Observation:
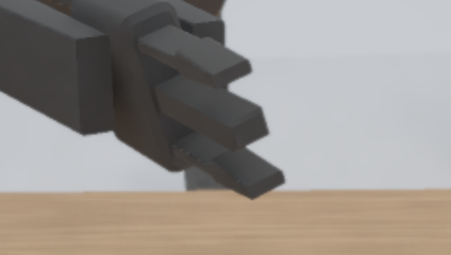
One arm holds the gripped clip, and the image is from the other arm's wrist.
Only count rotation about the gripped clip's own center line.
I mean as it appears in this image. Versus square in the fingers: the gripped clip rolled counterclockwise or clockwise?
counterclockwise

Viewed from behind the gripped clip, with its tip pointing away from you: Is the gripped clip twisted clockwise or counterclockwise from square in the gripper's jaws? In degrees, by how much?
clockwise, 16.4°

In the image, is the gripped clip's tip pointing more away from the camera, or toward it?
toward
